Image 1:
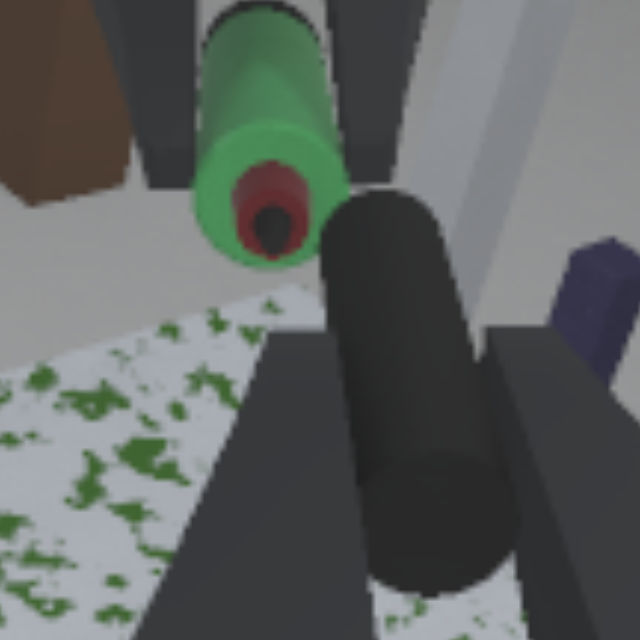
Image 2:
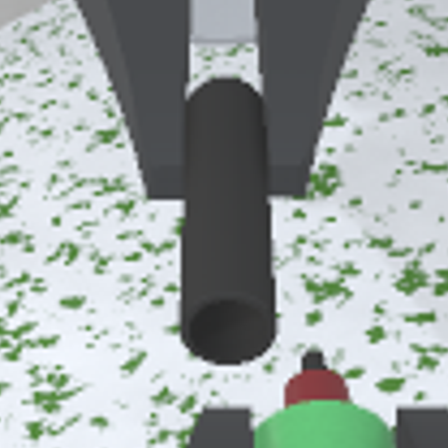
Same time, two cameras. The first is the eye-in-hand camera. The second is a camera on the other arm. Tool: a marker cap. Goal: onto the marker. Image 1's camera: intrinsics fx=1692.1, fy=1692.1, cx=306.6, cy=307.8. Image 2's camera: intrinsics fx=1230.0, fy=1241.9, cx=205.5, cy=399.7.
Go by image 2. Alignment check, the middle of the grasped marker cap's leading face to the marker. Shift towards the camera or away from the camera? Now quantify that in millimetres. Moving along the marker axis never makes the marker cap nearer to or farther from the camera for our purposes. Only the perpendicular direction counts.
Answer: away, 1.4 mm

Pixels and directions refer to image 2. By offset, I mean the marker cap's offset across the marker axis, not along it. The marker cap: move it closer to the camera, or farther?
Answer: Farther

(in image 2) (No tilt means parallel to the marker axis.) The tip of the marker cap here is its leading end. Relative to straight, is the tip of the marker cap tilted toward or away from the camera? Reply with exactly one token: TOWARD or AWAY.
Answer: TOWARD

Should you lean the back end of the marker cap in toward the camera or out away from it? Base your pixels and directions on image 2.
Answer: toward
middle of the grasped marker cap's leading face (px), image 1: [380, 245]
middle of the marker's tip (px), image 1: [273, 243]
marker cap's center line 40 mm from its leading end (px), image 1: [427, 487]
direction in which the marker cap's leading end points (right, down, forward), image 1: [-0.04, -0.43, 0.90]
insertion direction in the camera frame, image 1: [-0.04, -0.38, 0.93]
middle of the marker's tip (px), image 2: [313, 356]
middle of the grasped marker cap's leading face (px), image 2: [228, 331]
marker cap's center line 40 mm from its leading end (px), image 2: [225, 131]
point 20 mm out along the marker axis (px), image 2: [303, 235]
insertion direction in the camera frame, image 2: [0.00, 0.74, -0.67]
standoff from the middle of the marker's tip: 3.2 mm
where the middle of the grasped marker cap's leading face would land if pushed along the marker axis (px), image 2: [228, 352]
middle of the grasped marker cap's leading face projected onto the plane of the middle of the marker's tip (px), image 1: [377, 233]
